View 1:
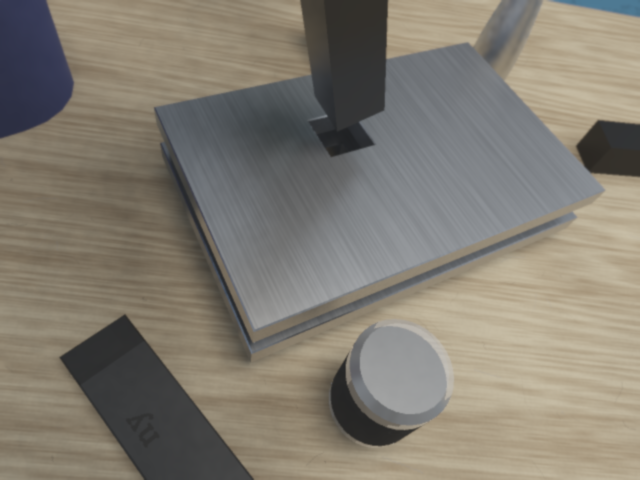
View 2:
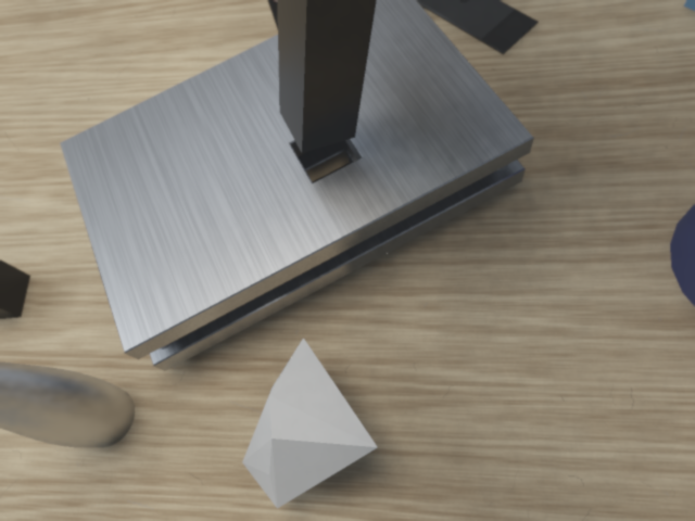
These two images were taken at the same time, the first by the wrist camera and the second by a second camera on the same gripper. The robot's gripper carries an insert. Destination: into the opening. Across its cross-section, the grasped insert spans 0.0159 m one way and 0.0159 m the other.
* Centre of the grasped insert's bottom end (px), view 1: (349, 103)
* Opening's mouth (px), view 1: (341, 132)
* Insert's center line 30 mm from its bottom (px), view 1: (343, 20)
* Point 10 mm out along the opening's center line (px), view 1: (347, 109)
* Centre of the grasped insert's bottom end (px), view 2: (317, 124)
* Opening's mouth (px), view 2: (325, 150)
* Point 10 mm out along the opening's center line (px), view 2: (318, 129)
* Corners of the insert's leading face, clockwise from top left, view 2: (279, 112), (331, 98), (355, 137), (301, 152)
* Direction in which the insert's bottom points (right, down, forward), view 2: [-0.10, 0.50, 0.86]
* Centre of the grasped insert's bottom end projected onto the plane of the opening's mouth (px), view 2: (325, 150)
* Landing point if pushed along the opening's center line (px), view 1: (341, 131)
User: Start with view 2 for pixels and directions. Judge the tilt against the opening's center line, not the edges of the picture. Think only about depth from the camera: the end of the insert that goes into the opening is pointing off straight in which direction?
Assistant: Toward the camera
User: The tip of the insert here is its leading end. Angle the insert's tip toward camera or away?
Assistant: away
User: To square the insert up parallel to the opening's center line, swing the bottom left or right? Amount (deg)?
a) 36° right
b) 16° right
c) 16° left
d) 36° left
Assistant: b
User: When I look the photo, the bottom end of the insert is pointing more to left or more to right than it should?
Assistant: left
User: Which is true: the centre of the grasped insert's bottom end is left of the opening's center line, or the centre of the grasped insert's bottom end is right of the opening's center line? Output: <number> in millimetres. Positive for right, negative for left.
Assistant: 0.0
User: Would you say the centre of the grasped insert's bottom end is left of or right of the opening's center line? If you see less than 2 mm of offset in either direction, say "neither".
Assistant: neither
